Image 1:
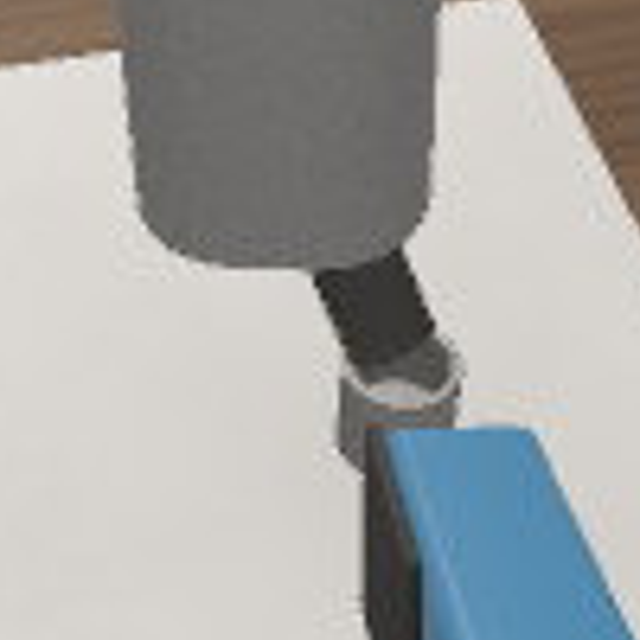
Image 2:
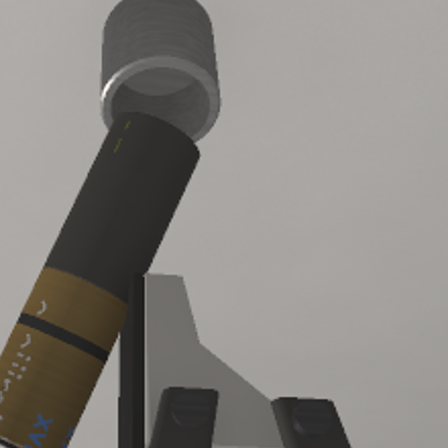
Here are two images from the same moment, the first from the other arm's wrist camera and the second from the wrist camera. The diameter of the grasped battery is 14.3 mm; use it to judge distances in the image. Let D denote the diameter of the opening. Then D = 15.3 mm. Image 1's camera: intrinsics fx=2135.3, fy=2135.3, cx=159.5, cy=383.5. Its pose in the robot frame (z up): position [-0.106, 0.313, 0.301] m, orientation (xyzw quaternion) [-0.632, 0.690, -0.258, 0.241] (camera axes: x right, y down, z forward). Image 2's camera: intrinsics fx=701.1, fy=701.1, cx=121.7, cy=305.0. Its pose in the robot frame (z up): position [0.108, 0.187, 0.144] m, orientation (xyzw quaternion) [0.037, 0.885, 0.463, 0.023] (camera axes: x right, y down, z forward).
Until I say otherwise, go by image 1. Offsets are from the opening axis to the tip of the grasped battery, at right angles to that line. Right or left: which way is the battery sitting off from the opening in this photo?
left
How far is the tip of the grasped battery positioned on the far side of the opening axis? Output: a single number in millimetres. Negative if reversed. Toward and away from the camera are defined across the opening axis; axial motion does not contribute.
0
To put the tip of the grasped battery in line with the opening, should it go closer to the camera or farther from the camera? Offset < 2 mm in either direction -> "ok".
ok
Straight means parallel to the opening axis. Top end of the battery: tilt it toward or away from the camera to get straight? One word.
toward
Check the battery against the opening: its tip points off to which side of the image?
Right
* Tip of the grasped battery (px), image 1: [391, 344]
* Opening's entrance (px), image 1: [402, 363]
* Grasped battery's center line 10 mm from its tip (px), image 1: [367, 287]
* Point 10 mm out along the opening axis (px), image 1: [407, 318]
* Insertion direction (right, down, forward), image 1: [0.01, 0.66, 0.75]
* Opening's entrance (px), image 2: [160, 109]
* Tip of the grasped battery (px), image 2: [158, 136]
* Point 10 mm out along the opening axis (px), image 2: [162, 155]
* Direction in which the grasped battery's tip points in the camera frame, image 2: [0.41, -0.90, 0.14]
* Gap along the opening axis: 4 mm
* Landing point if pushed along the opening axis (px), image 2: [157, 119]
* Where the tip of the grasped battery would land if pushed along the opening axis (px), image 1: [389, 361]
